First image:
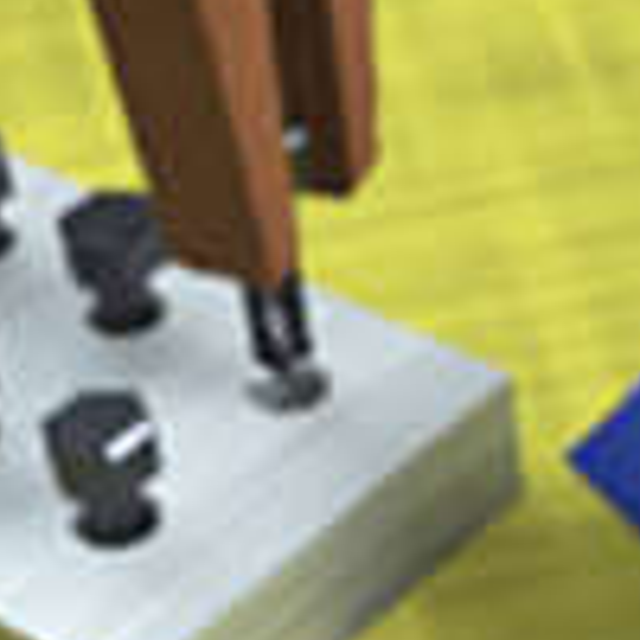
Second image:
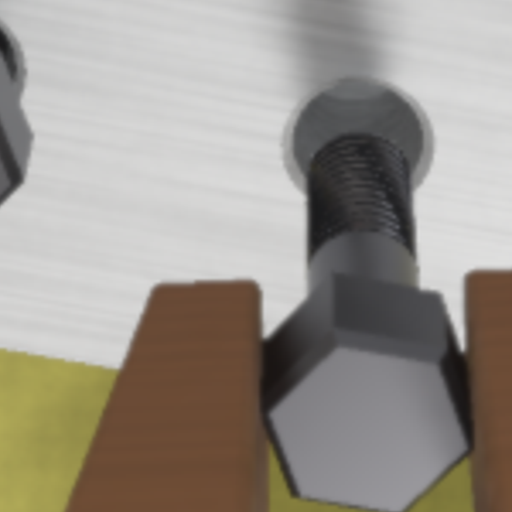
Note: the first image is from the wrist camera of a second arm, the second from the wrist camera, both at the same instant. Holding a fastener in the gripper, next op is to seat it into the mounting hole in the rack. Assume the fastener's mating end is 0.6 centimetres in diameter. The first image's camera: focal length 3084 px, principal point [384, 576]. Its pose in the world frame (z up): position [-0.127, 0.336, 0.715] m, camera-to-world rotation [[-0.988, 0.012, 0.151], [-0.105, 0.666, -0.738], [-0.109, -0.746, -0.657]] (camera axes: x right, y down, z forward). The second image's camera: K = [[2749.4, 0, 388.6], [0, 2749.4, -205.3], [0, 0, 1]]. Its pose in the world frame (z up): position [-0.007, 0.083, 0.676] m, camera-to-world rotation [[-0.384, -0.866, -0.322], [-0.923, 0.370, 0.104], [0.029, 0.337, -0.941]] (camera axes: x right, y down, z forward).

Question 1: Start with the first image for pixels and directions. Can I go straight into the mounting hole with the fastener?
Yes. It's lined up and straight, so guide it straight in.
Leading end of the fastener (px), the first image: [283, 355]
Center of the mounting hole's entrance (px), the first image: [288, 386]
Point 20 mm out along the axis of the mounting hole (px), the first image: [260, 212]
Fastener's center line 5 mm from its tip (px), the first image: [276, 313]
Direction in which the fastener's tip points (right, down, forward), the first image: [0.11, 0.75, 0.66]
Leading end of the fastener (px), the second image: [358, 176]
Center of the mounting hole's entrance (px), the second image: [357, 146]
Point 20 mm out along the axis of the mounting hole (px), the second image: [365, 331]
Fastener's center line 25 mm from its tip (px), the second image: [368, 427]
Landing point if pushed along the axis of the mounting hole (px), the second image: [357, 146]
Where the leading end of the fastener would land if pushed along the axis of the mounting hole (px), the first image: [288, 386]
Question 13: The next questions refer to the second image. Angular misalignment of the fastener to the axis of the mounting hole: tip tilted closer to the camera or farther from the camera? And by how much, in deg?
0.0 degrees
